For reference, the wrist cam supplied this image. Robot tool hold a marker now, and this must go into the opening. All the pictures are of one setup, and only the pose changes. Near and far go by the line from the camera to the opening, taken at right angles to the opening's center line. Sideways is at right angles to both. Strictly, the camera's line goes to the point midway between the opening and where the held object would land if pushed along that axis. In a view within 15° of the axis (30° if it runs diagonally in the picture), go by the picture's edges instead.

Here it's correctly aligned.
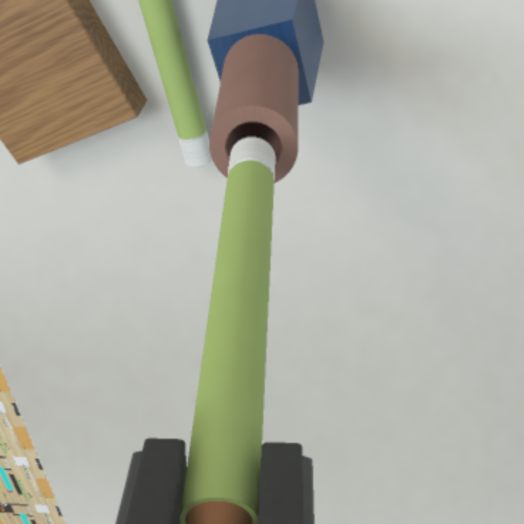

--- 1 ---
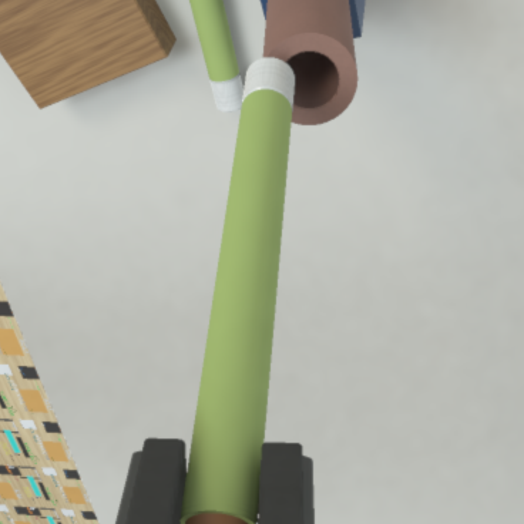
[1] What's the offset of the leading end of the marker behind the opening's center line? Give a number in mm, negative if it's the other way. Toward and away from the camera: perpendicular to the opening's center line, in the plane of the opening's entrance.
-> -2
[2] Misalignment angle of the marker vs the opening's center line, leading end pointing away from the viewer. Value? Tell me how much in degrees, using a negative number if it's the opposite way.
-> -10
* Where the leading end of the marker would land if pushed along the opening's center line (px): (270, 72)
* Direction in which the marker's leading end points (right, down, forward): [0.05, -0.80, 0.59]

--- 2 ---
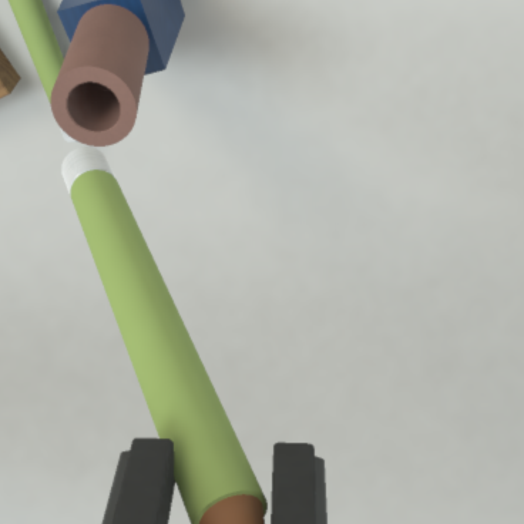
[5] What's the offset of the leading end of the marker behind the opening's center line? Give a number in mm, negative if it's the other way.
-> +1
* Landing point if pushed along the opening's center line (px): (99, 113)
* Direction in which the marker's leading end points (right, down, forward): [-0.38, -0.62, 0.69]

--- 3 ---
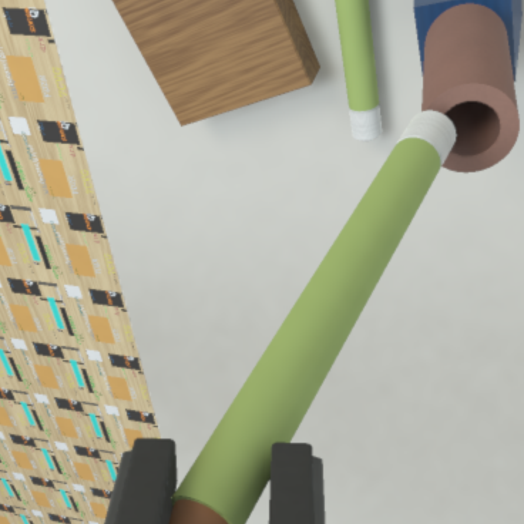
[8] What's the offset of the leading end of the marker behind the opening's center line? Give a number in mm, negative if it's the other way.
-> -2
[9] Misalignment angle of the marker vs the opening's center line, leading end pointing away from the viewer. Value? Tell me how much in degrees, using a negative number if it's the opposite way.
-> -2
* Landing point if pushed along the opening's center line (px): (433, 125)
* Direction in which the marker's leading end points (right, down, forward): [0.41, -0.68, 0.60]

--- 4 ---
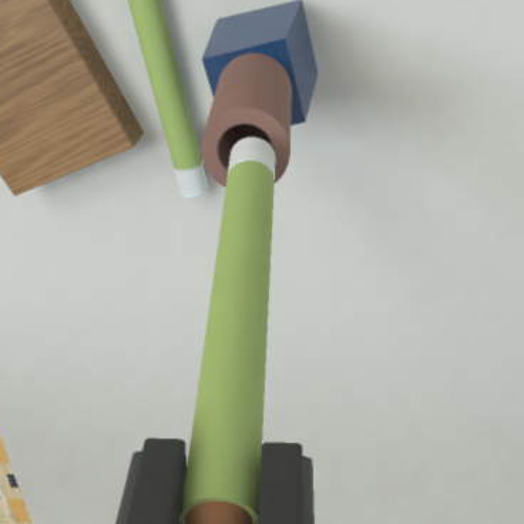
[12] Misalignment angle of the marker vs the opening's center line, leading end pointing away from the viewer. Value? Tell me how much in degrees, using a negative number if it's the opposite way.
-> -6
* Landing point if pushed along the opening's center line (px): (253, 151)
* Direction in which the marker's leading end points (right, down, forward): [0.00, -0.66, 0.75]
